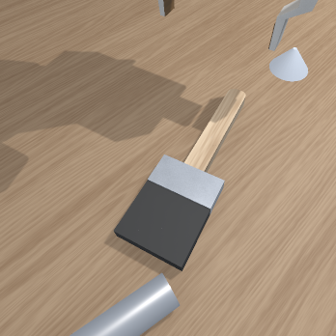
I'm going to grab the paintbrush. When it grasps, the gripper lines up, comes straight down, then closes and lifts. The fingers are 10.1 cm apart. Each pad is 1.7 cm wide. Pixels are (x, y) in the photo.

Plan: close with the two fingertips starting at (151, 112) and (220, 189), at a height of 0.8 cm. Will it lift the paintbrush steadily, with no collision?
No.
